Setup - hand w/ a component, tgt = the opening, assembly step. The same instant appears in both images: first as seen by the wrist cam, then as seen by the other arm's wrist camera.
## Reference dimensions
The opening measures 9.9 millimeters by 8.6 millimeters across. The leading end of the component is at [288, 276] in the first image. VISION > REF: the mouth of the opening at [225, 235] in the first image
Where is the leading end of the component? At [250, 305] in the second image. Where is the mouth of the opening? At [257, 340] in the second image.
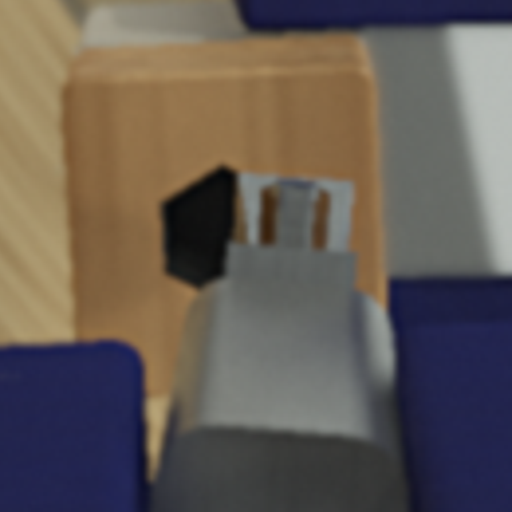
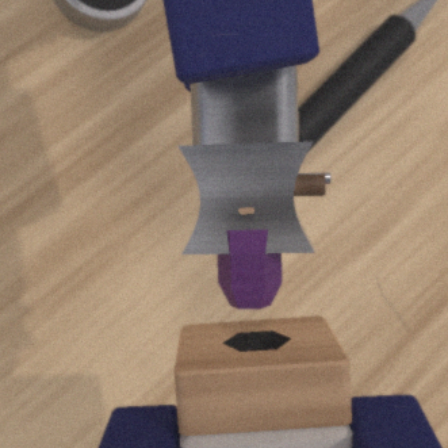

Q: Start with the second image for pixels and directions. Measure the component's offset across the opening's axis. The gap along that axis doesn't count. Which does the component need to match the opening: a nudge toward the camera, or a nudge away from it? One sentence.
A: It needs a nudge away from the camera.
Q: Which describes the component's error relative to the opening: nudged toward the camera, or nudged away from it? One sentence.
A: It's nudged toward the camera.
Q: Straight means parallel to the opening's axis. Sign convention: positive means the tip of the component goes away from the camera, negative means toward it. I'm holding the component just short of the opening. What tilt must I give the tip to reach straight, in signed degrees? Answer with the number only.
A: 2.5
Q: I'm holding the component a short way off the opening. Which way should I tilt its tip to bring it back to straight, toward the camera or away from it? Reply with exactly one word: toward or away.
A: away
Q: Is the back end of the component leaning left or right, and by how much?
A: Right, 2.0°
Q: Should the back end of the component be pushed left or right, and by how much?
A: Left, 2.0°
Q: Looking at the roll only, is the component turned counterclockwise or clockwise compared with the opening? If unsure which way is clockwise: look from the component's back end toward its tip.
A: clockwise
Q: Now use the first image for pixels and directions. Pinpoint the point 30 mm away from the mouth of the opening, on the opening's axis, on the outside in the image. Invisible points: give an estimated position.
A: [224, 426]
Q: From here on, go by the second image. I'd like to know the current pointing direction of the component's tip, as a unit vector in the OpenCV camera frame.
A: [0.03, 0.99, 0.12]
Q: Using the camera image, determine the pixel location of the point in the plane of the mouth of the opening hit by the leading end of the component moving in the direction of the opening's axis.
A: [253, 350]
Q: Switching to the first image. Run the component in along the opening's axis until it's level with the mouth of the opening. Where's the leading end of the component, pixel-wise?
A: [285, 243]
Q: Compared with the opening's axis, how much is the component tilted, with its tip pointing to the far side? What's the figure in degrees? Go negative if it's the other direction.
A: +2.1
